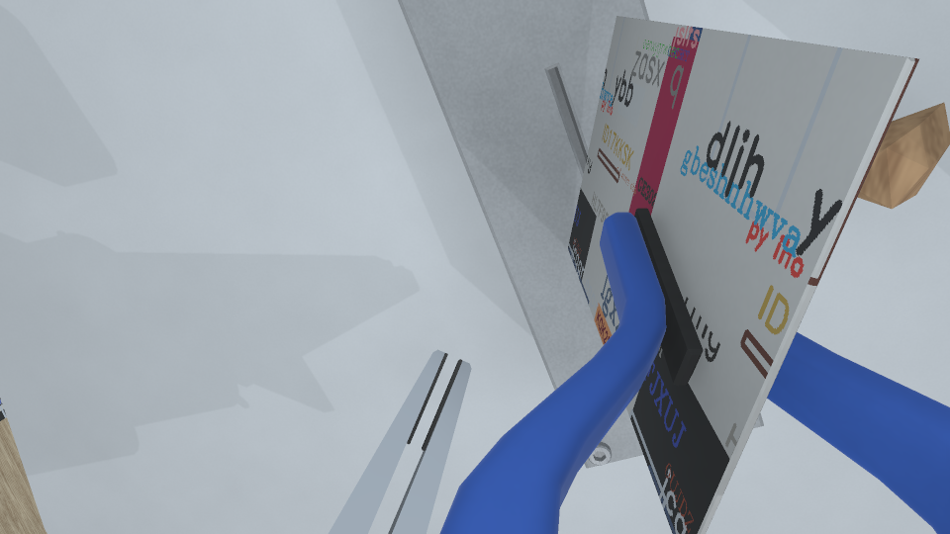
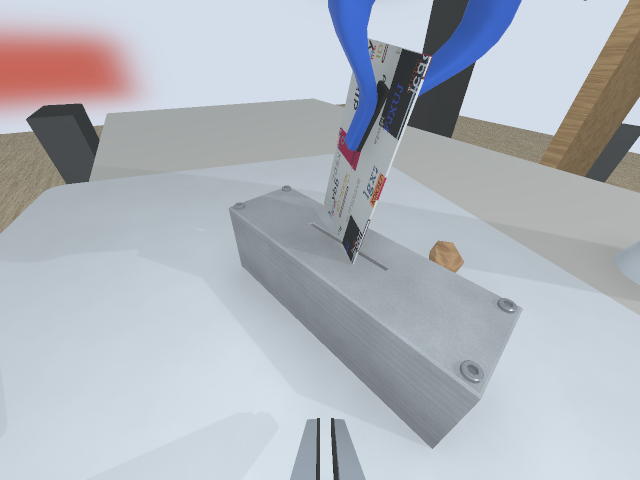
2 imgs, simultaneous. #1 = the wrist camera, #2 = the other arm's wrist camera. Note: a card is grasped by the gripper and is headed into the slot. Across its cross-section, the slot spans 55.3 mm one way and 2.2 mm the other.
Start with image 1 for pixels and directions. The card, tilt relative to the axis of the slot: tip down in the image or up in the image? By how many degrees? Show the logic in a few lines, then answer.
Tip at (591, 143)
50 mm back along its center line: (655, 224)
If it were straight, that would be at (620, 184)
The difference has a component of 39.8 px down in the image
At about 6.66 px/mm, that's 39.8 / 6.66 = 6.0 mm
Its tail end leans asin(6.0 / 50) = 7° that way, so its tip points up in the image
Answer: Up, 7°
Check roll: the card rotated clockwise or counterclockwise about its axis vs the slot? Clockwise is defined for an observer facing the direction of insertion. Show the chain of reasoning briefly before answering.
Across its tip, its midline runs from (570, 243) to (617, 23)
Matched to the slot, that would run from (621, 236) to (556, 32)
So it's rolled about 29° clockwise
Answer: Clockwise
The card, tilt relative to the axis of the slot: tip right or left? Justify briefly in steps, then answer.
Tip at (591, 143)
50 mm back along its center line: (655, 224)
If it were straight, that would be at (620, 184)
The difference has a component of 40.3 px right
At about 6.94 px/mm, that's 40.3 / 6.94 = 5.8 mm
Its tail end leans asin(5.8 / 50) = 7° that way, so its tip points left
Answer: Left
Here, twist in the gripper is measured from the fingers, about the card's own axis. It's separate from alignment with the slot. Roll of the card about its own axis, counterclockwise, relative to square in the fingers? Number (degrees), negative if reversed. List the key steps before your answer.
Across its tip, its midline runs from (570, 243) to (617, 23)
Square in the fingers, that would run from (581, 244) to (603, 22)
So it's rolled about 7° clockwise
Answer: -7
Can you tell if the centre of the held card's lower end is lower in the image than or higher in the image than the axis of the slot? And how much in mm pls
Higher, 9.3 mm
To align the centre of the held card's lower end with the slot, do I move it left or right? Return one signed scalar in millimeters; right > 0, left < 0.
0.7
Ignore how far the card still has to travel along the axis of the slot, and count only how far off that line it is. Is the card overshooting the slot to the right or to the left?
left
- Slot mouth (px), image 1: (590, 180)
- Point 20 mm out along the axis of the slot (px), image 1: (598, 198)
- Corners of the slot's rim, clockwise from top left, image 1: (548, 70), (557, 67), (628, 279), (620, 281)
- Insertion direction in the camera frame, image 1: [0.12, -0.33, 0.94]
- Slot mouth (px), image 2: (344, 243)
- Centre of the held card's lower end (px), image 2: (336, 230)
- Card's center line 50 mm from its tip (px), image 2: (360, 144)
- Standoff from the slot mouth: 3.0 mm
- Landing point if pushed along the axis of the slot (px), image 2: (336, 234)
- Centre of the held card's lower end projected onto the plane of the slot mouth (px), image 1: (590, 141)
